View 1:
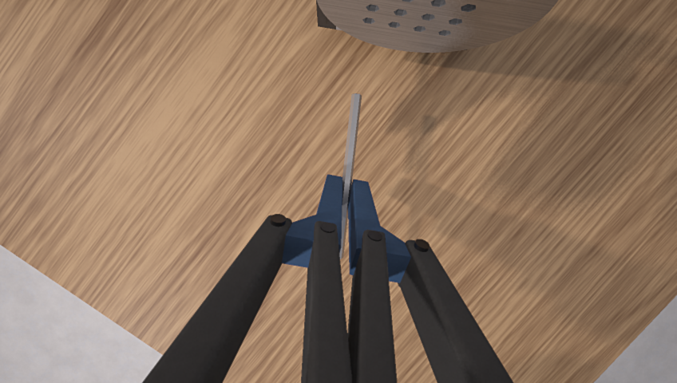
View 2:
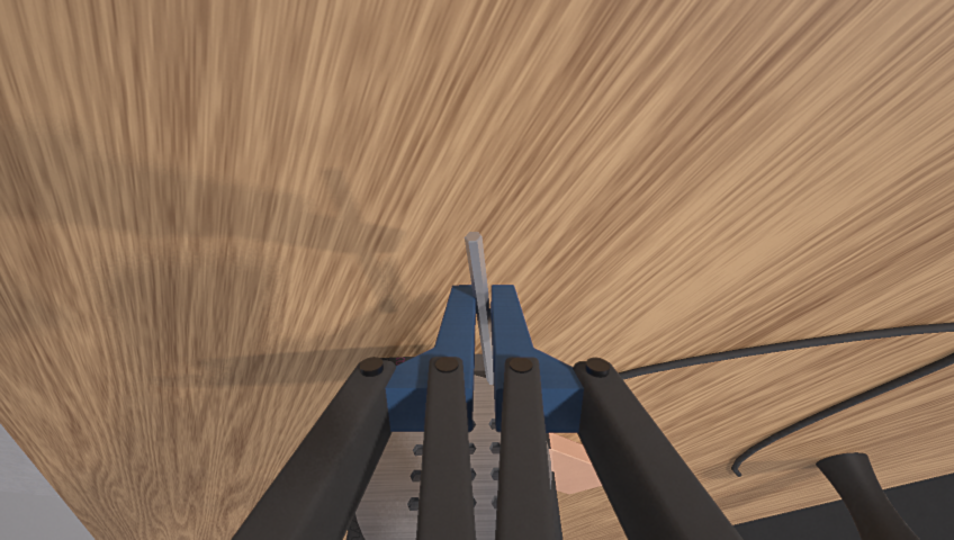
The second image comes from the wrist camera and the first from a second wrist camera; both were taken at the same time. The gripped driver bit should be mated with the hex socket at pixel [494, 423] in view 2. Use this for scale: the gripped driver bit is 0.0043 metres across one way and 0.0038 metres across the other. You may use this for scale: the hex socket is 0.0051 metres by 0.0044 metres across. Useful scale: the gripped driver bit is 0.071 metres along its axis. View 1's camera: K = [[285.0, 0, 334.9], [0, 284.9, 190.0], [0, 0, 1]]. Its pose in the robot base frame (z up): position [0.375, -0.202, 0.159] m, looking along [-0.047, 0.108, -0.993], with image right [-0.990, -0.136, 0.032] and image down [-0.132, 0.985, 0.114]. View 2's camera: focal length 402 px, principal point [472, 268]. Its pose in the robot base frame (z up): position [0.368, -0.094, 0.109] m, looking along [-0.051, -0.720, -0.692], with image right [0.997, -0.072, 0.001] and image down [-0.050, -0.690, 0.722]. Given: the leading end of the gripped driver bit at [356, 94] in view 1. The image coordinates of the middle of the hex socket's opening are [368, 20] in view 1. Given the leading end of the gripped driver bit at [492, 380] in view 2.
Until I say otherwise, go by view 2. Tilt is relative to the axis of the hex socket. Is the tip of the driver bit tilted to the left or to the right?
The tip is tilted to the right.
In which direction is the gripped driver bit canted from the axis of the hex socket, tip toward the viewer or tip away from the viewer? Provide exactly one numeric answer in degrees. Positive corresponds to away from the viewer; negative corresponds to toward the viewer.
0
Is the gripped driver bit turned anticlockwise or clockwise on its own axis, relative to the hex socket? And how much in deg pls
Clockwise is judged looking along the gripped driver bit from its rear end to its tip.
1 deg clockwise
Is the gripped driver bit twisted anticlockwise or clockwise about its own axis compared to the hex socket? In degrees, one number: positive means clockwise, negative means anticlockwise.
1
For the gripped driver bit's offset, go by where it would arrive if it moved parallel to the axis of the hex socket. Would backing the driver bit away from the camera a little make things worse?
Yes
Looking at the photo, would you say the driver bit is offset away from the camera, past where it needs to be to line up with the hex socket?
Yes
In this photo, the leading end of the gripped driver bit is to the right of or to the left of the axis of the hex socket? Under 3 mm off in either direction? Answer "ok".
ok
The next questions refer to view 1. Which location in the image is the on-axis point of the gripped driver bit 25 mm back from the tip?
[350, 154]
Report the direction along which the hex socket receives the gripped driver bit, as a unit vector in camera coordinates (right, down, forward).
[0.14, -0.98, -0.11]
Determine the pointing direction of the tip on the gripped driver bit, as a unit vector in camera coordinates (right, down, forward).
[0.11, -0.99, -0.11]
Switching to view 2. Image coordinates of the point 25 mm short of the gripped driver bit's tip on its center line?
[487, 342]
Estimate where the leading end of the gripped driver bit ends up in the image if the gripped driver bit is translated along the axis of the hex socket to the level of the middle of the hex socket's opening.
[494, 411]
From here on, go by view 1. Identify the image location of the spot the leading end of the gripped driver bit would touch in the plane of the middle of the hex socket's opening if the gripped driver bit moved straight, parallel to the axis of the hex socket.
[366, 26]
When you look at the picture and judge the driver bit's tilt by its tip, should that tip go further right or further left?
The tip should go further right.
